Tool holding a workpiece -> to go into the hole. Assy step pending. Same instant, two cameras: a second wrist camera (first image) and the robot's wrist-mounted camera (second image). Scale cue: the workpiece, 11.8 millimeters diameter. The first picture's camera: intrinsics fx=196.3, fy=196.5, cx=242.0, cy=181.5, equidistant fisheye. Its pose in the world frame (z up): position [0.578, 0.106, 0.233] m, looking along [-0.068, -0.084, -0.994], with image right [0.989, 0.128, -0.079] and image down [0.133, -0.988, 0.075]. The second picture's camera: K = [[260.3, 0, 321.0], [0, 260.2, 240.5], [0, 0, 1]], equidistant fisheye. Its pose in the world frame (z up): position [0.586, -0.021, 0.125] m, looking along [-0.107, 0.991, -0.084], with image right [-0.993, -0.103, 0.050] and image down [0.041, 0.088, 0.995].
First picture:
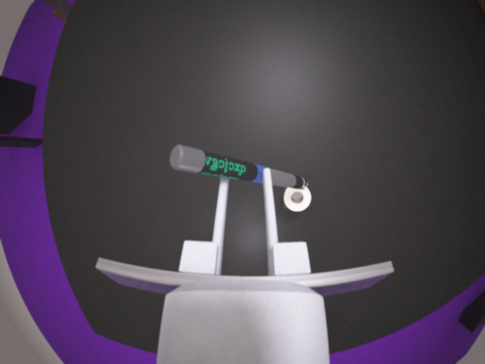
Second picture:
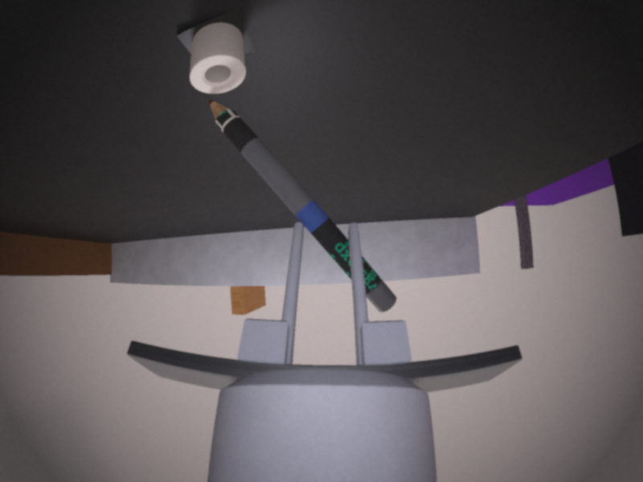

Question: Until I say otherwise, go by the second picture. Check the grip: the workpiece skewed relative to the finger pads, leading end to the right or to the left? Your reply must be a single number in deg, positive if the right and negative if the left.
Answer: -41.3

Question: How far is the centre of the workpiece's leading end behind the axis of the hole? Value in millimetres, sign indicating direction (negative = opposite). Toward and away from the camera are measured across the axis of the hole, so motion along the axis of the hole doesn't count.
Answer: +16.8

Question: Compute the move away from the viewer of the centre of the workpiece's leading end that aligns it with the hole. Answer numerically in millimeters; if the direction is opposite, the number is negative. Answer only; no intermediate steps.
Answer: -16.8

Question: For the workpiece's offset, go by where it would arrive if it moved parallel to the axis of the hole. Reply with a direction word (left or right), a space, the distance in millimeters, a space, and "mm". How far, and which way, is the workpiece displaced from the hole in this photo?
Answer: left 4.8 mm

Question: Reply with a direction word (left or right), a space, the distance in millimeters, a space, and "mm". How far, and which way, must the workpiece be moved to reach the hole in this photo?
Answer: right 4.8 mm
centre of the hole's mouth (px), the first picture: (297, 197)
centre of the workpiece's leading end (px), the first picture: (307, 184)
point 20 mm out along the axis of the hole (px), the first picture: (298, 201)
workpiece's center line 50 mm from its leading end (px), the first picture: (283, 179)
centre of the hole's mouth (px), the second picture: (217, 76)
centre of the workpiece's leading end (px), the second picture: (209, 100)
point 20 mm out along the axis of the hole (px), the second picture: (219, 105)
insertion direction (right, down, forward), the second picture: [-0.22, -0.97, 0.10]
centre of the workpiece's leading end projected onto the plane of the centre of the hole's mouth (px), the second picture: (209, 97)
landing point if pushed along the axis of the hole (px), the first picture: (307, 184)

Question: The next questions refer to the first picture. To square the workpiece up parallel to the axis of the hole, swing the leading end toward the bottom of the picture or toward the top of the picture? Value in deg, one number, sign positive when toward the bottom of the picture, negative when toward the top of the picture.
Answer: -9.6

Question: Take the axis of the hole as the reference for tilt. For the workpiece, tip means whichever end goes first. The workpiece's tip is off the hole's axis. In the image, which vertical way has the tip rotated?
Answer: Down
